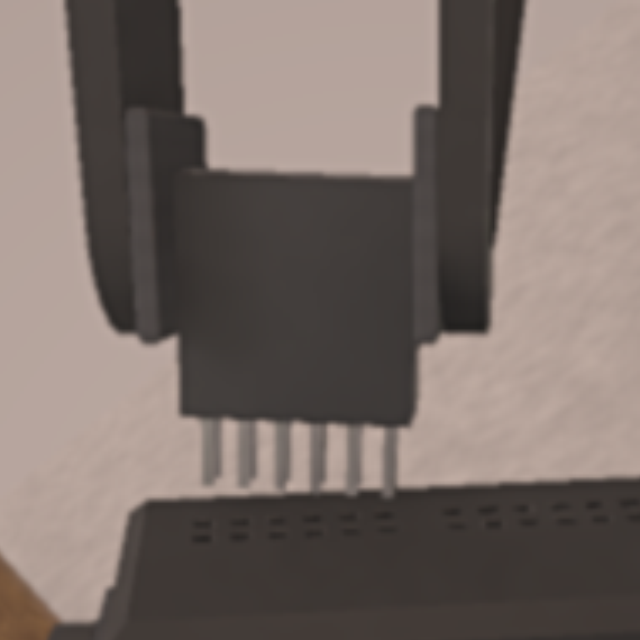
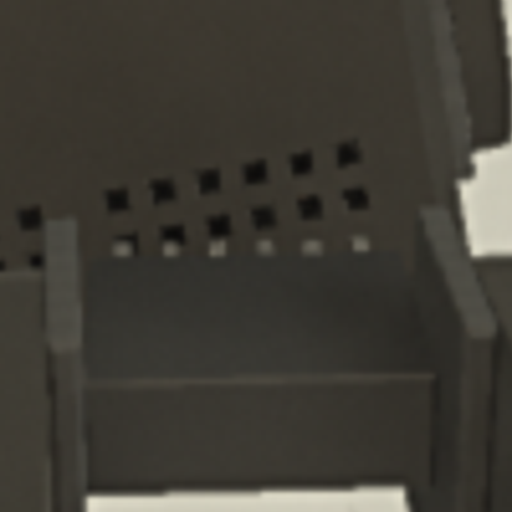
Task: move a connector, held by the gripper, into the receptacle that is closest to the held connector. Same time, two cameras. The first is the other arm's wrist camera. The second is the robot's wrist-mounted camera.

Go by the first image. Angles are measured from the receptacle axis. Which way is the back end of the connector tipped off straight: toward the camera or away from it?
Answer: The back end is tipped away from the camera.
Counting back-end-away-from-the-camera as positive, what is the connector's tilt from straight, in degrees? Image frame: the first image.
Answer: 7 degrees
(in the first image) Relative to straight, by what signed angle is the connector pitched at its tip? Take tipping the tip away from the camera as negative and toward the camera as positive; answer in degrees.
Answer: +7°
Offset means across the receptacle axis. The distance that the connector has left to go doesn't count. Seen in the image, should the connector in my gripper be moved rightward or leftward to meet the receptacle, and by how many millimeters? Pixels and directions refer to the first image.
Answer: Leftward, 0.7 mm
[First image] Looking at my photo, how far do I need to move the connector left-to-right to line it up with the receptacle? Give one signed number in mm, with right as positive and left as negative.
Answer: -0.7 mm
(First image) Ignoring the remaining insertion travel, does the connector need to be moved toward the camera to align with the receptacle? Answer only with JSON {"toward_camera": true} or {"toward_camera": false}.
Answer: {"toward_camera": true}
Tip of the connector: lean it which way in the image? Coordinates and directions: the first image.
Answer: Right
